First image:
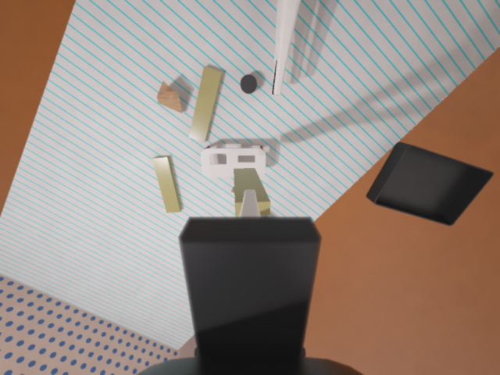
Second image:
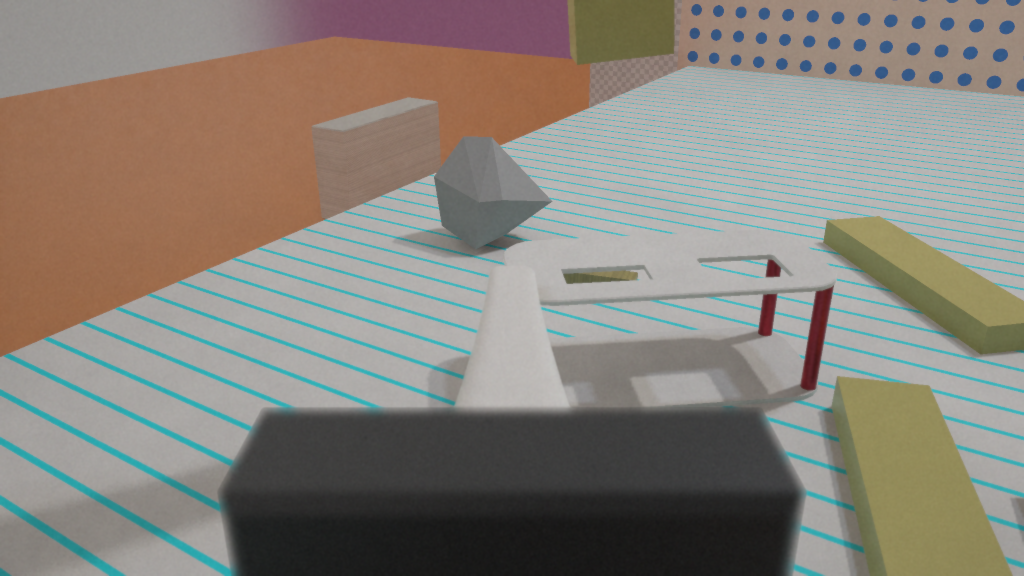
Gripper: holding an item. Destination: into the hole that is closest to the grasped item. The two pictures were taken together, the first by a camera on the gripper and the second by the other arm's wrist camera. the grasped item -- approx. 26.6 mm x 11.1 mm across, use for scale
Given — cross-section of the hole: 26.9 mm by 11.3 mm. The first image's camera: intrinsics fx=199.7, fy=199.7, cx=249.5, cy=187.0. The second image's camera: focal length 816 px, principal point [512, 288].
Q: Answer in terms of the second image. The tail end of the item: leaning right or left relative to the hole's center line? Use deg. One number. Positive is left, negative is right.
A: +4.0
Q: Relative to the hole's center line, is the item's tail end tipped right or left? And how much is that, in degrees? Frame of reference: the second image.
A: left, 4.0 degrees
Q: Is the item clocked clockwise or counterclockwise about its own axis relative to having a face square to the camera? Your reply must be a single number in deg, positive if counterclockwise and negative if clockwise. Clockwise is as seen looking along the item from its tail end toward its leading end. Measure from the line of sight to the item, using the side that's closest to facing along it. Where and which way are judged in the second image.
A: +12.2
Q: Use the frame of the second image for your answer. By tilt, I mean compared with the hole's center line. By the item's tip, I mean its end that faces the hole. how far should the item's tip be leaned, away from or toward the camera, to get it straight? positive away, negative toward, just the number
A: -4.6°
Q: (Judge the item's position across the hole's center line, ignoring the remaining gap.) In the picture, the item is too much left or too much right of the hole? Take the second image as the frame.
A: Too much right
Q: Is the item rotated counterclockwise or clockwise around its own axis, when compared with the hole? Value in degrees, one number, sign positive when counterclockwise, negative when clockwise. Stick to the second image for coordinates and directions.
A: -0.2
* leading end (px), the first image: [244, 172]
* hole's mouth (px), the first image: [246, 159]
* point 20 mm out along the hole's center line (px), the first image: [246, 162]
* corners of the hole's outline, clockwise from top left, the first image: [237, 155], [255, 155], [255, 162], [237, 162]
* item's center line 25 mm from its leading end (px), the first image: [245, 178]
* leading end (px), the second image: [621, 54]
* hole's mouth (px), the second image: [606, 274]
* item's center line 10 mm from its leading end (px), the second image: [620, 17]
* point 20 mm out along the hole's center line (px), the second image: [609, 213]
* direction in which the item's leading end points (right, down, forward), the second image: [0.09, 0.87, 0.49]
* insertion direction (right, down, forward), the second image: [0.01, 0.90, 0.43]
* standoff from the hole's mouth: 66 mm
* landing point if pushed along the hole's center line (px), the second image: [611, 273]
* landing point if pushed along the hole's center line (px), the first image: [245, 159]
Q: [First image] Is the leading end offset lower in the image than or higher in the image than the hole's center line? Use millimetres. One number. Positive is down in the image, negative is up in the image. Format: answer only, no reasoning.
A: 0
